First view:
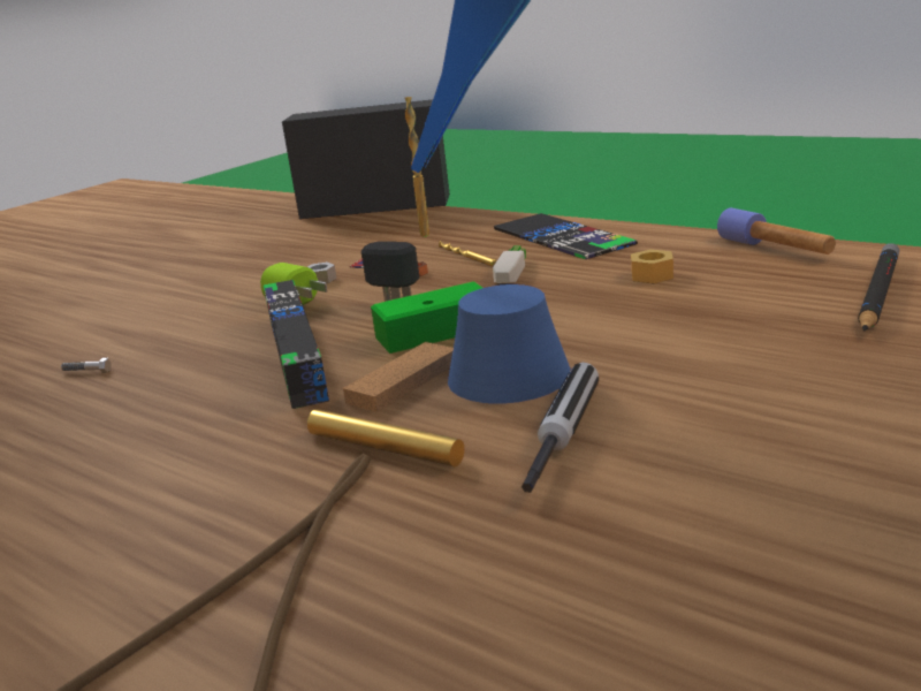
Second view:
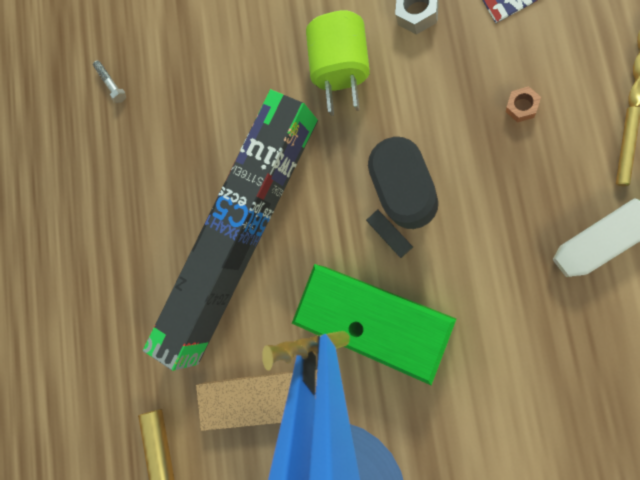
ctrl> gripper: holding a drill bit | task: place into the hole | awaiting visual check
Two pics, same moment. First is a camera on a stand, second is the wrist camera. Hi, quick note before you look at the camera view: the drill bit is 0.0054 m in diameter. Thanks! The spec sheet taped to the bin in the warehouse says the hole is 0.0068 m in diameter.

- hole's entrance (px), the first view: [427, 302]
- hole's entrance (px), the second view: [355, 329]
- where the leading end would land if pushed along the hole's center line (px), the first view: [433, 301]

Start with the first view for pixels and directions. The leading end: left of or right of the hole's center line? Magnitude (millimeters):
3 mm right

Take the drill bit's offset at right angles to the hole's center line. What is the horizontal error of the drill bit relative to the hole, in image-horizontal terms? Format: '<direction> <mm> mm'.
right 3 mm

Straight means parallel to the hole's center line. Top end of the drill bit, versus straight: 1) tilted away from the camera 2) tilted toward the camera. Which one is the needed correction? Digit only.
2
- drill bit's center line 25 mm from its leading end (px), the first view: [419, 191]
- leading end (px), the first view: [425, 235]

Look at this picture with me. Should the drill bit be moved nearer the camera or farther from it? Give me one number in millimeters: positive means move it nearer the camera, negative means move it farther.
+1 mm

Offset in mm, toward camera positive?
-1 mm
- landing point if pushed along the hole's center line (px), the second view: [363, 332]
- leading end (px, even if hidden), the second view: [342, 338]

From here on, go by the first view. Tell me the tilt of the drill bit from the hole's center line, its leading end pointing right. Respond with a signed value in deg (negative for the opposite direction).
0
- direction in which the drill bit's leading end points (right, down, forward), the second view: [0.26, 0.14, 0.96]
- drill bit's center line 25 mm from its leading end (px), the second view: [325, 343]
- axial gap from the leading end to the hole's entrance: 39 mm

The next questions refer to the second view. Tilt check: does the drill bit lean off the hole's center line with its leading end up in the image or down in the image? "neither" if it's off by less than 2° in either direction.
neither

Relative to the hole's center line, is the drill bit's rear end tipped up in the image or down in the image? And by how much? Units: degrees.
1° up
